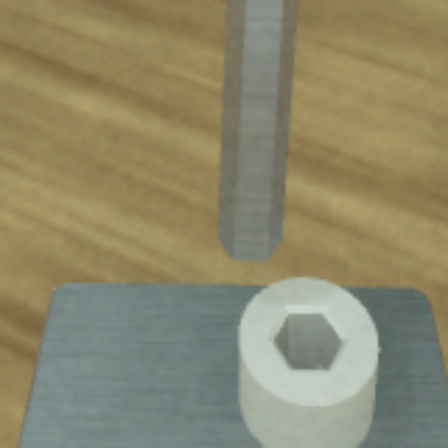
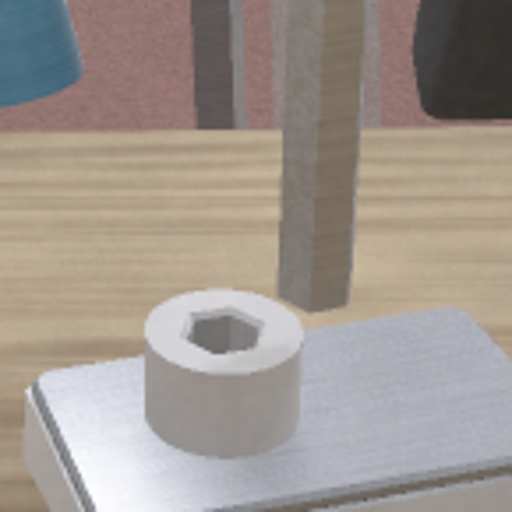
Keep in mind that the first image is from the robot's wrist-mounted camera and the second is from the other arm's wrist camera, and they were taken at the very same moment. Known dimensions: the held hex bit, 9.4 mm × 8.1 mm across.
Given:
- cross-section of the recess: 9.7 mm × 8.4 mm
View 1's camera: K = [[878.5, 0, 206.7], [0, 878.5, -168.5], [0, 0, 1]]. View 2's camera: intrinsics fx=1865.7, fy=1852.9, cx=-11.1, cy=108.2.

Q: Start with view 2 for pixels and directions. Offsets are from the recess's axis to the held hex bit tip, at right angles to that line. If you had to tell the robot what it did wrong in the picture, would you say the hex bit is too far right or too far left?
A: I'd say it's too far right.
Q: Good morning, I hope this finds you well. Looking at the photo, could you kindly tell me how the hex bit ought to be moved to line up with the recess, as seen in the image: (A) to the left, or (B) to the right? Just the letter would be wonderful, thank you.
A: A
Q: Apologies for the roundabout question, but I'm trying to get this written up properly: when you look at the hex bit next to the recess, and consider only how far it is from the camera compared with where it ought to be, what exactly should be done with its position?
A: Move it farther from the camera
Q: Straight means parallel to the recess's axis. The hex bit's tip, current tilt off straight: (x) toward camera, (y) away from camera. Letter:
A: y
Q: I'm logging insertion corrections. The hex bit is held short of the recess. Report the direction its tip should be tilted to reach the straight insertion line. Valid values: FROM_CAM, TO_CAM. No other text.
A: TO_CAM
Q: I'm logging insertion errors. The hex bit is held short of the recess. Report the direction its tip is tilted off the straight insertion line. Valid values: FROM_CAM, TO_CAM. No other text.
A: FROM_CAM
